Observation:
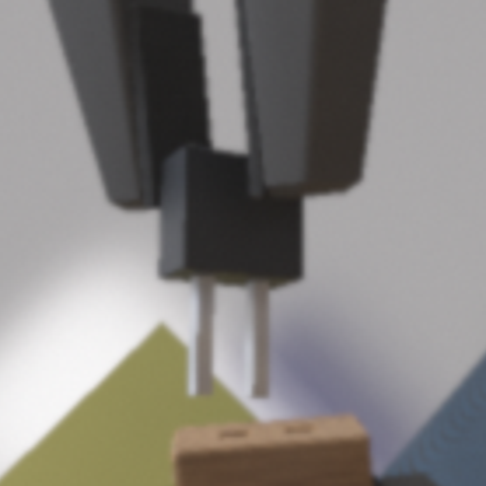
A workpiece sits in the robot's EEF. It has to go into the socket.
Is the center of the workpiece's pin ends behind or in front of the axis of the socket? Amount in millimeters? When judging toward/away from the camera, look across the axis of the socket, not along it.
Unclear from this view: somewhere between 8.0 mm behind and 18.0 mm behind. A closer look or another angle would help.
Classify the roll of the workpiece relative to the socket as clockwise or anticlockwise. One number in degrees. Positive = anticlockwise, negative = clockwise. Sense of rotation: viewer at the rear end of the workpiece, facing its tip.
+24
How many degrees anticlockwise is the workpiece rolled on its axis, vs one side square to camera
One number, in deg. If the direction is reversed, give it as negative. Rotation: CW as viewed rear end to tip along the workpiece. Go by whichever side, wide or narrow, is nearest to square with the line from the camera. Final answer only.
+24
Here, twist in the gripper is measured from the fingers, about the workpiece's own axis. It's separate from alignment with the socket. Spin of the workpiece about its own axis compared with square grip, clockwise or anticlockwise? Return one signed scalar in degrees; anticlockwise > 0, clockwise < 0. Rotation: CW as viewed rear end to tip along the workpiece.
-31
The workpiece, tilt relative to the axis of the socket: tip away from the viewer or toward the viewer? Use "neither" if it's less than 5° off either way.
toward
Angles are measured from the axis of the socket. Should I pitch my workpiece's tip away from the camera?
Yes.
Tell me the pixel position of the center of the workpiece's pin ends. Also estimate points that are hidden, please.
(229, 396)
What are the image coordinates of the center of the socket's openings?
(268, 431)
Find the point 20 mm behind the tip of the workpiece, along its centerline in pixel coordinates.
(230, 245)
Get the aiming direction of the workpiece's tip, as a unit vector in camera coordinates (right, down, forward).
[-0.01, 1.00, -0.03]
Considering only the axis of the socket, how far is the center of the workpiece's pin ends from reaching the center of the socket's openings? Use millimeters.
3.0 mm
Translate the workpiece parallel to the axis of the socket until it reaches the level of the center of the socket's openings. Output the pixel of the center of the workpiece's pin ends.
(230, 418)
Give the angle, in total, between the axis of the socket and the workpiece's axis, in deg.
15
